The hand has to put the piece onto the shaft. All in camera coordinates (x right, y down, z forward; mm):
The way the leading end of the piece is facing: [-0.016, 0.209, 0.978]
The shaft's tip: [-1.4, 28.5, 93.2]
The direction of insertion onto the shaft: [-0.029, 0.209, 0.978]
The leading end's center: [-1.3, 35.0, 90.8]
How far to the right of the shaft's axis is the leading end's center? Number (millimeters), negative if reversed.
+0.1
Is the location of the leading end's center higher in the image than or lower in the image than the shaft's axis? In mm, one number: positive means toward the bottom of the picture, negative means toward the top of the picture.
+6.9
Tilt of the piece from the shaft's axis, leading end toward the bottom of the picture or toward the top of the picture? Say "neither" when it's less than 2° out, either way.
neither
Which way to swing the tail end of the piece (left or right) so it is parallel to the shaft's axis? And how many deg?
Right, 1°
